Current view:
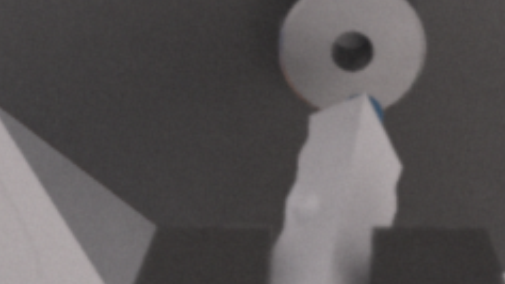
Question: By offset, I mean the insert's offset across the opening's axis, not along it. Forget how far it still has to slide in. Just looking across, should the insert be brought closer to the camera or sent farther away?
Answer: closer
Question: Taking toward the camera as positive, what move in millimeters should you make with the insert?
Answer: 1 mm
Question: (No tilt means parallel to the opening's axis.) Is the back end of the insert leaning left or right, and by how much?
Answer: Left, 6°
